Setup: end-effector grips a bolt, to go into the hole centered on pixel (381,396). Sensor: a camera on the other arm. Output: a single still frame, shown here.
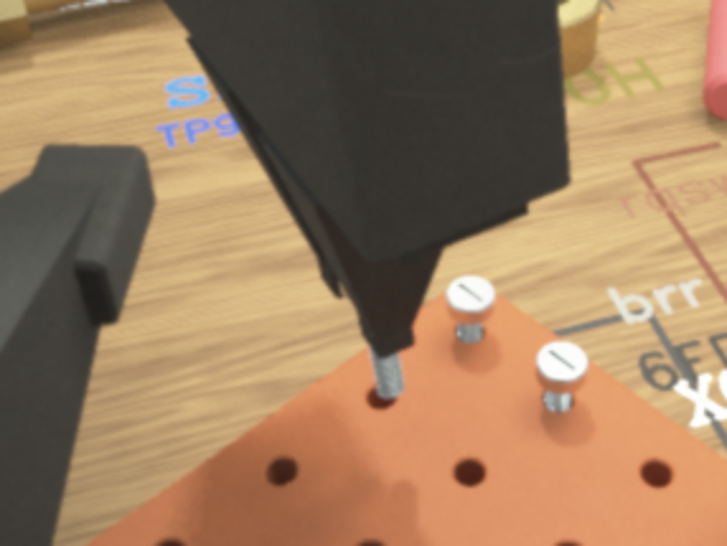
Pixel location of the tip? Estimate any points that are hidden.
[391, 388]
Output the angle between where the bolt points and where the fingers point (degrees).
0
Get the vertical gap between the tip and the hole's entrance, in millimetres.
19.0
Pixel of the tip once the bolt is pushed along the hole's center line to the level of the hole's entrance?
[394, 444]
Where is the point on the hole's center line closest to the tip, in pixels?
[377, 340]
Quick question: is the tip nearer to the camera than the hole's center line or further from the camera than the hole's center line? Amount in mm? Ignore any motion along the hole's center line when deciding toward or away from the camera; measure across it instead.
13.3 mm nearer
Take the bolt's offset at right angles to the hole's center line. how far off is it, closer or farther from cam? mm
closer, 13.3 mm
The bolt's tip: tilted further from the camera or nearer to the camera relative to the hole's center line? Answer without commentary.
Nearer
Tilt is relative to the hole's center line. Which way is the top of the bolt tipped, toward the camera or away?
away
